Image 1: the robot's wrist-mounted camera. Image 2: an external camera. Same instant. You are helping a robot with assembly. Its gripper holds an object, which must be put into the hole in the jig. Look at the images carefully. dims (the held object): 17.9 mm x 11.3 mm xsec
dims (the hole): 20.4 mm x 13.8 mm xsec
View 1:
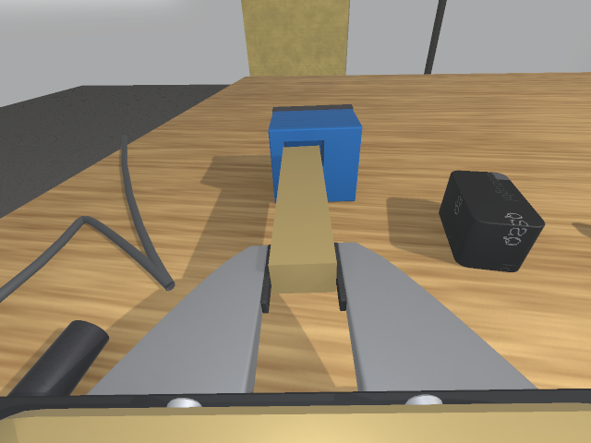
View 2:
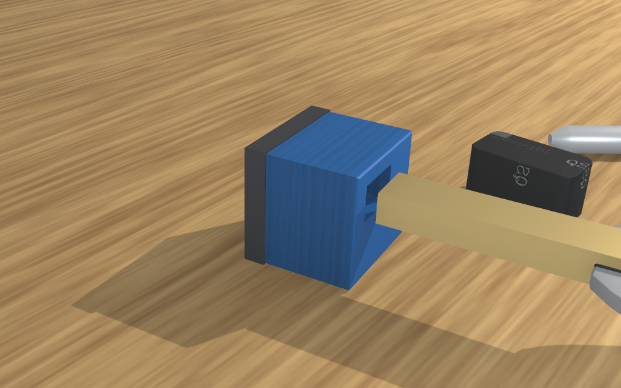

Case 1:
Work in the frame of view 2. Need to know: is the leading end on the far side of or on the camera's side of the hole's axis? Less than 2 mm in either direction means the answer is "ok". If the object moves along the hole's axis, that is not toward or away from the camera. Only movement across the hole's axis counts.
ok
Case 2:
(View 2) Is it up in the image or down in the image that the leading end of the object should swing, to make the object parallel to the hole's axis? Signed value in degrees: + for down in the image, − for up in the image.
0
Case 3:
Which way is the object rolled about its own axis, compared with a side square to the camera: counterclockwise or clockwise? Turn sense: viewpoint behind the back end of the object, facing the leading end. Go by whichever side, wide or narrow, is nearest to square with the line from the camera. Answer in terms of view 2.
counterclockwise
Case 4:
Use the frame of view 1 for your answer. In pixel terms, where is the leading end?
(301, 157)
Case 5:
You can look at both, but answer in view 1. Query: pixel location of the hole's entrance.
(304, 153)
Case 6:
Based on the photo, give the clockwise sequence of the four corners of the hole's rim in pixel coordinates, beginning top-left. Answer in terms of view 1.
(283, 141), (324, 140), (323, 165), (285, 166)
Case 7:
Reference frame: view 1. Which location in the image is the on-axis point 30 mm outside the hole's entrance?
(305, 181)
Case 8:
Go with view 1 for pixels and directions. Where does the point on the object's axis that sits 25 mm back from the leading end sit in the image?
(302, 180)
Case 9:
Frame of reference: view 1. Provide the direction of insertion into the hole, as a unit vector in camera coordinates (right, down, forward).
[0.01, -0.59, 0.81]
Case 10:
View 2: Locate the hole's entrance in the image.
(378, 192)
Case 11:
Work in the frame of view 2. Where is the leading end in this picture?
(387, 197)
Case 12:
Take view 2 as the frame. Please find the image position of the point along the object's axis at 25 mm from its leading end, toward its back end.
(458, 216)
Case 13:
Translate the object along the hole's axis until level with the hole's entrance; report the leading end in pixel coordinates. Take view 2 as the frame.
(376, 194)
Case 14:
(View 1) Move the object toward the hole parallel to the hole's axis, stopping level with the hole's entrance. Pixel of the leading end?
(301, 153)
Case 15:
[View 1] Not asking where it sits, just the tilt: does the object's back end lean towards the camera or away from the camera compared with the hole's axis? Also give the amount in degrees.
0°
